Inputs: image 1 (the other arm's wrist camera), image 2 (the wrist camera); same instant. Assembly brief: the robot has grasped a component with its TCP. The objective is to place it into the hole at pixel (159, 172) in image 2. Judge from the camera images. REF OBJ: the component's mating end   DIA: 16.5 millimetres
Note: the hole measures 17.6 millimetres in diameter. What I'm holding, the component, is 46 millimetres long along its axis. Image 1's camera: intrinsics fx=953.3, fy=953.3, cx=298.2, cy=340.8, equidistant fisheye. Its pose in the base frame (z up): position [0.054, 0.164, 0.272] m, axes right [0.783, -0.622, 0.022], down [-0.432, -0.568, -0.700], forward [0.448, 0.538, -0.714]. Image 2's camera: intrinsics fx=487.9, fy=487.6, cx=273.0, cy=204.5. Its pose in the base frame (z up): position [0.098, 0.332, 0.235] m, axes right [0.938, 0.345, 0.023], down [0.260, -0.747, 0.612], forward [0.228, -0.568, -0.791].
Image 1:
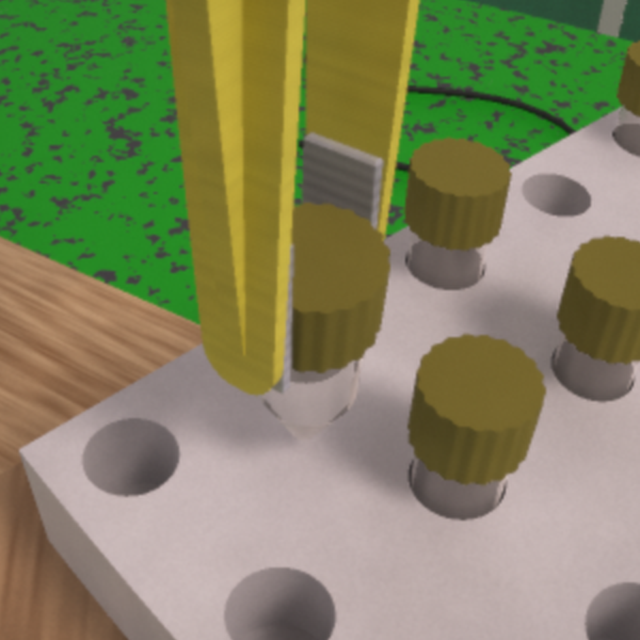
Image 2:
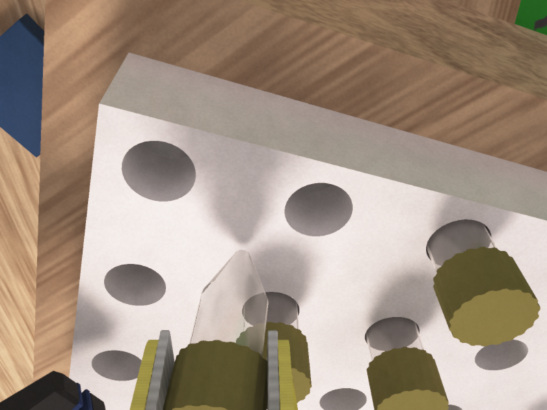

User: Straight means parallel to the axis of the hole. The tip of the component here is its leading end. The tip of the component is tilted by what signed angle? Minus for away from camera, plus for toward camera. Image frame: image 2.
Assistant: +6°

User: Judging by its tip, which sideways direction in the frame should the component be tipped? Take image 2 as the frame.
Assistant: Left

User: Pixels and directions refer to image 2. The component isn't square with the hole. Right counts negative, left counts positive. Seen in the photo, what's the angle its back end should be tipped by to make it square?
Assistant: -5°

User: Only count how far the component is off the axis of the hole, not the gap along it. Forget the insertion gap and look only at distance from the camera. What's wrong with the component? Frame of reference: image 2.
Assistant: Too far from the camera.

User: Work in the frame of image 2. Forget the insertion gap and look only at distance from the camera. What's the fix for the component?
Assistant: Move it toward the camera.

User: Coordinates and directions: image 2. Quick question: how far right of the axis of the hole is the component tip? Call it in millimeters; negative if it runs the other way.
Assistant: +23.6

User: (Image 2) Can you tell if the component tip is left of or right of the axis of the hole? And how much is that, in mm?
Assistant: Right, 23.6 mm

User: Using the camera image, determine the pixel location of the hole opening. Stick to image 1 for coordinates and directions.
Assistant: (130, 456)

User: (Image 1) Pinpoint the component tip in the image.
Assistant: (304, 430)

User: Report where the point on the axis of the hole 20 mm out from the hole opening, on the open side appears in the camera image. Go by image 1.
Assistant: (117, 381)

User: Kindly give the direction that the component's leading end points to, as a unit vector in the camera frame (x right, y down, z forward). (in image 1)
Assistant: [-0.03, 0.60, 0.80]

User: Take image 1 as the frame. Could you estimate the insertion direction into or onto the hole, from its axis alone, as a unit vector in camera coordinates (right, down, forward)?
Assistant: [-0.02, 0.70, 0.71]

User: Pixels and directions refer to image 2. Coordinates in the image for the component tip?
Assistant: (242, 255)

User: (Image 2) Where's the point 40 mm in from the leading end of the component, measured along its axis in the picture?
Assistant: (217, 400)

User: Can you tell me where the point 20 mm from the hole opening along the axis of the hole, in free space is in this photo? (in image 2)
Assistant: (143, 226)

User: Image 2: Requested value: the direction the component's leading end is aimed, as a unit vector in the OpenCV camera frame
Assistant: [0.08, -0.67, 0.74]

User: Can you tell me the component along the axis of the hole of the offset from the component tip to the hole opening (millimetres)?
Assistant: 3.5 mm

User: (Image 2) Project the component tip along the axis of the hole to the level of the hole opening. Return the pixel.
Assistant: (242, 246)

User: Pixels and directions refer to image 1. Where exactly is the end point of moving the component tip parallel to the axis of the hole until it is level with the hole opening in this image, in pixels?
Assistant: (303, 443)

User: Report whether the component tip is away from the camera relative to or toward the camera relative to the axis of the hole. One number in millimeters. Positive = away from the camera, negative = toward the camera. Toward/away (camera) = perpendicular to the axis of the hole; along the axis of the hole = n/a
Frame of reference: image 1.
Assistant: +0.3
